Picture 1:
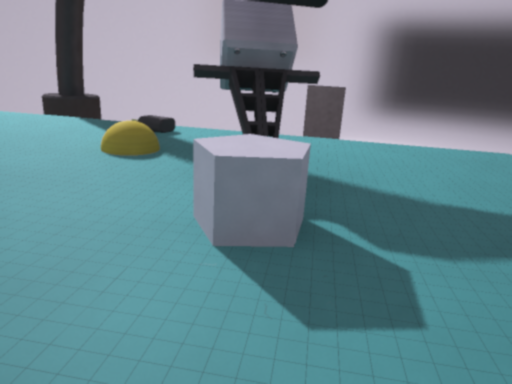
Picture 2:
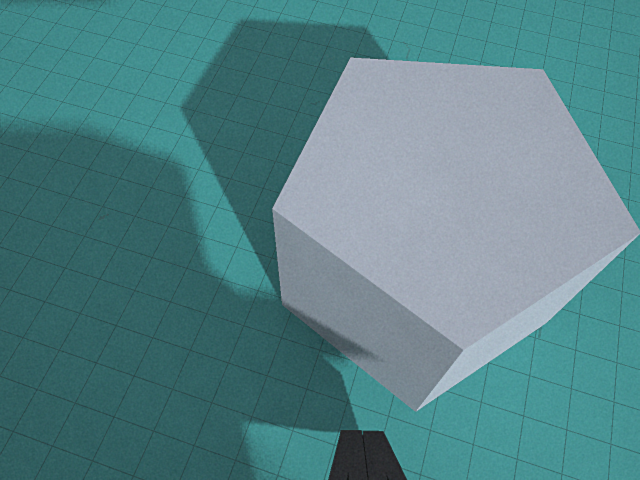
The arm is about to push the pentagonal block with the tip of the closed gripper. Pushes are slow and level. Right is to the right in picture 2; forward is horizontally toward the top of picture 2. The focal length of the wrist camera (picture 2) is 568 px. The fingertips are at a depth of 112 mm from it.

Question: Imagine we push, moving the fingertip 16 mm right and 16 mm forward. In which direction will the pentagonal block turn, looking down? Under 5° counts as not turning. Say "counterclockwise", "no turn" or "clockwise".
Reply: counterclockwise

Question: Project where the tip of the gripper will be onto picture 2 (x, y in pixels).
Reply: (432, 365)

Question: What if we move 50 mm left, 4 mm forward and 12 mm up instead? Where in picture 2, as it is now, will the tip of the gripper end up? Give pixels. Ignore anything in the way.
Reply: (92, 409)

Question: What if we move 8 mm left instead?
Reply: (319, 446)

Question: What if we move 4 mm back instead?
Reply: (361, 468)
